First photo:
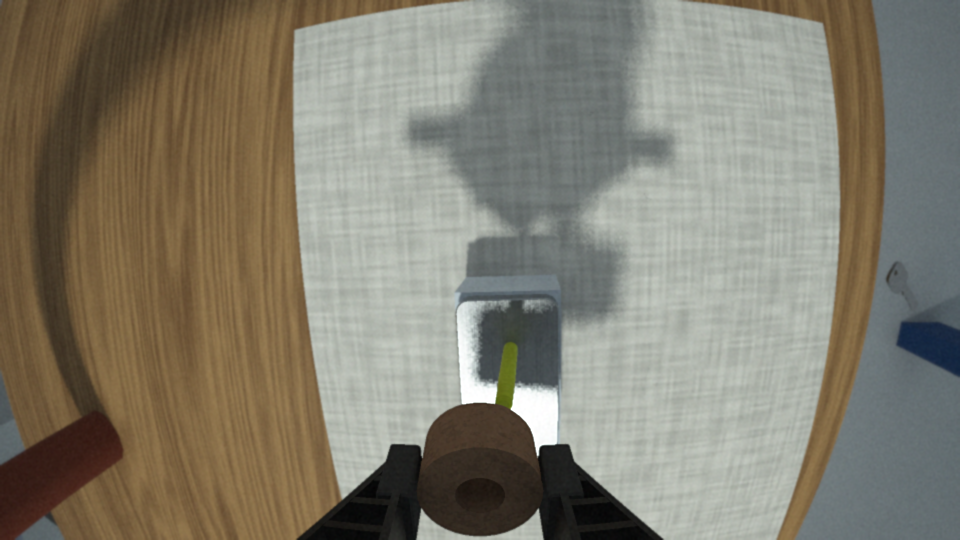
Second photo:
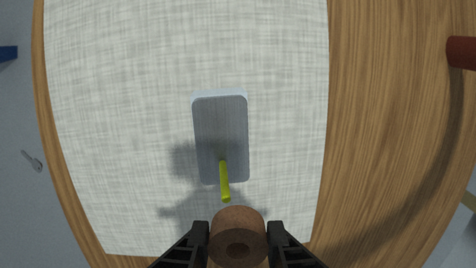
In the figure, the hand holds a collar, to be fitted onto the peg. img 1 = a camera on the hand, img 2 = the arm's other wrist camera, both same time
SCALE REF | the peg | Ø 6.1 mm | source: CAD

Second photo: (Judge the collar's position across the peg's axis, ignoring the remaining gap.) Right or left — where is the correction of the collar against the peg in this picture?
Left

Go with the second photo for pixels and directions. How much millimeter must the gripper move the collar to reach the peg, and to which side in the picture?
5 mm to the left

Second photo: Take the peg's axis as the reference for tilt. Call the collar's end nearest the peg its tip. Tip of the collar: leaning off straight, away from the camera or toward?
Away

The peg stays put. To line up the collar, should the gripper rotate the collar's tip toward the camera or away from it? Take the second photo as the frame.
Rotate the tip 5° toward the camera.

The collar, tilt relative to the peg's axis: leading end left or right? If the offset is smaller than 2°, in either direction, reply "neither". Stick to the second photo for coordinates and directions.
right

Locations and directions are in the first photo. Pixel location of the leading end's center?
(480, 446)

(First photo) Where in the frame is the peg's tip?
(503, 405)

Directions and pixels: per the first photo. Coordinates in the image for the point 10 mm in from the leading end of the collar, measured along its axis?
(480, 470)

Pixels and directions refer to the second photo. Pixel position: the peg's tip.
(226, 200)

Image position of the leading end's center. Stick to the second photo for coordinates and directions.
(237, 226)

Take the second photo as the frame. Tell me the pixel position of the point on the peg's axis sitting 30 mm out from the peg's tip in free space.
(229, 233)

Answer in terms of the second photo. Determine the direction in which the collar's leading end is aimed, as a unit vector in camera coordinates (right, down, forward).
[0.00, -0.24, 0.97]

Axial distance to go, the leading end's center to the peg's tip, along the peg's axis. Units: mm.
25 mm

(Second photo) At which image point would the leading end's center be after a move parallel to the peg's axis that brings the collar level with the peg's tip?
(233, 200)

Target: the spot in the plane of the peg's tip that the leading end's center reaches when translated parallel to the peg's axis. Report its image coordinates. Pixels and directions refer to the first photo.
(488, 405)

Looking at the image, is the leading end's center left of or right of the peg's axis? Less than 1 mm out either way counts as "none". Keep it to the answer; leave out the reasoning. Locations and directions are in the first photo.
left

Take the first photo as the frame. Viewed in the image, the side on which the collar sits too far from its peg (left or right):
Left

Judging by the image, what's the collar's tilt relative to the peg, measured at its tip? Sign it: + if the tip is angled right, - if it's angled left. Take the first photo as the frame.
-7°

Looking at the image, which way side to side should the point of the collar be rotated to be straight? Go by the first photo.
Right
